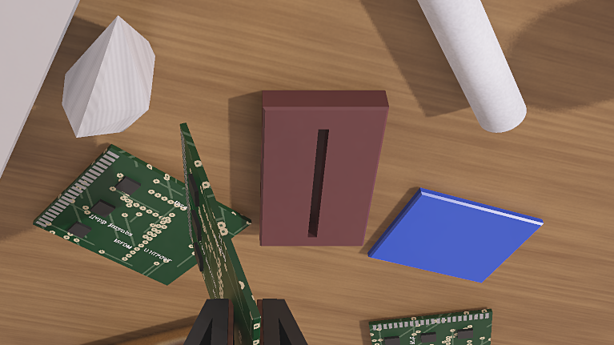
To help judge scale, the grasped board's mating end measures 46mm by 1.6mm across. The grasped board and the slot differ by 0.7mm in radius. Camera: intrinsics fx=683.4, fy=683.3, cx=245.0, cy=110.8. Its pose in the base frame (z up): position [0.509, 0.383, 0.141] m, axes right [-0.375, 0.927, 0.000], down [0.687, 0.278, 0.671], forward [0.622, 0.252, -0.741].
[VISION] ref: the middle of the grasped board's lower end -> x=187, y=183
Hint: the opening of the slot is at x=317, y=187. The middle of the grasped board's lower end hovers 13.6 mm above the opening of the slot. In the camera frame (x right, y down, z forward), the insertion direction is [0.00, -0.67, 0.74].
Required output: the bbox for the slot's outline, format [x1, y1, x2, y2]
[307, 129, 329, 237]
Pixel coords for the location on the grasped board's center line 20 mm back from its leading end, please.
x=209, y=244
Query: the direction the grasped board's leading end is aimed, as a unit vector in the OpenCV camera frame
[-0.32, -0.67, 0.67]
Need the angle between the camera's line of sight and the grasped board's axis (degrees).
51
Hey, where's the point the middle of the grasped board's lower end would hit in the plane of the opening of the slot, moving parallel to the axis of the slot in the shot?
x=190, y=147
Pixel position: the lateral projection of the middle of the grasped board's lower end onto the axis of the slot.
x=321, y=224
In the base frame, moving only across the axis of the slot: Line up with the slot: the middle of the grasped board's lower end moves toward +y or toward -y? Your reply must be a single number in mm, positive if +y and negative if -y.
40.0
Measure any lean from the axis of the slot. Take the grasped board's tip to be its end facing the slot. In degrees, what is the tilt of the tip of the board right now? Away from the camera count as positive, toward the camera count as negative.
-3°
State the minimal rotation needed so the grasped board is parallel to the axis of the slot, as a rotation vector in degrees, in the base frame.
[18, 5, 0]
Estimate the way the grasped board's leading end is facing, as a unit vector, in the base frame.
[0.08, -0.31, -0.95]
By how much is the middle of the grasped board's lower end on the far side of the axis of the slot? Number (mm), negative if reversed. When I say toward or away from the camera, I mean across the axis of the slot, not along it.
-17.6
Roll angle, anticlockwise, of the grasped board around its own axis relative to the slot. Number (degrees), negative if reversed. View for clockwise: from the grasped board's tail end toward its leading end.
0
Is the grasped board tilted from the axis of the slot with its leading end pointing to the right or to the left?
left
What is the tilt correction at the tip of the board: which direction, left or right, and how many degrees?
Right, 19°
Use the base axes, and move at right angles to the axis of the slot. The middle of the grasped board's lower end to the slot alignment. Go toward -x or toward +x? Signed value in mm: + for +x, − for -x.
2.0
